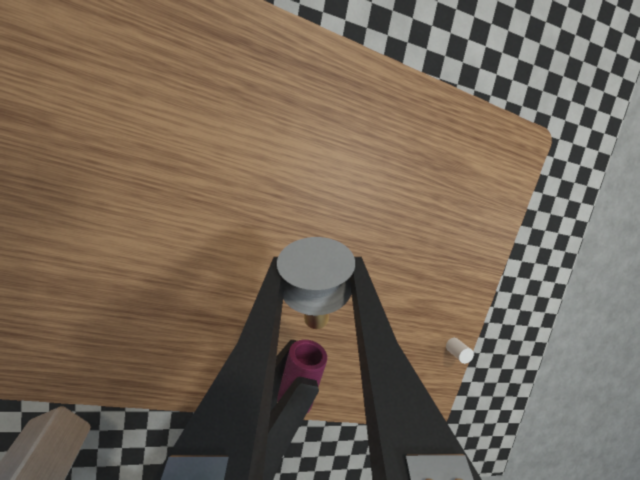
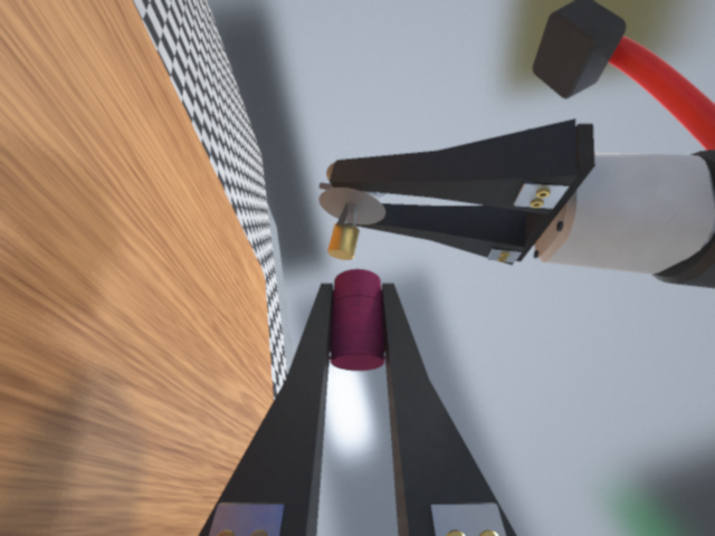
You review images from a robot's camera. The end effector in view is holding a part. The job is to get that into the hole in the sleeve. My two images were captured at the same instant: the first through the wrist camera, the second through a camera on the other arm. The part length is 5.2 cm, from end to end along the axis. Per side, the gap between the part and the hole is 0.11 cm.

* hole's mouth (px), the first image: (308, 353)
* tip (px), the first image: (316, 319)
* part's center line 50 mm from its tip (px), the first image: (316, 263)
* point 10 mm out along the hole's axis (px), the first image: (312, 341)
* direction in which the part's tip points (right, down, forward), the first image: [-0.01, 0.79, 0.61]
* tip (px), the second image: (340, 255)
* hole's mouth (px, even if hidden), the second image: (357, 281)
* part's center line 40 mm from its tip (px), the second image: (354, 197)
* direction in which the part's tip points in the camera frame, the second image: [-0.20, 0.93, -0.31]
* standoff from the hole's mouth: 19.9 mm
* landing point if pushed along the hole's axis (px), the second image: (339, 283)
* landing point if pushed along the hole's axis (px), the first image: (309, 341)
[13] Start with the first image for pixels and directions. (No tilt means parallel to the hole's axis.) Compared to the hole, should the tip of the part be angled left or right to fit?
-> Left.
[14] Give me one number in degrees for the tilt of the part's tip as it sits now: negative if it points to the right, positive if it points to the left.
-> -9.9°
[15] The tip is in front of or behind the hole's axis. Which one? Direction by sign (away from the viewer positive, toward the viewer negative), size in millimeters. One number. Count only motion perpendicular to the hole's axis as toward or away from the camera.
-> 10.3
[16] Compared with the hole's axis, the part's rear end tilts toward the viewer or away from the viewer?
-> toward
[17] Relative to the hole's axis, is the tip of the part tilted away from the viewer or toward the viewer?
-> away
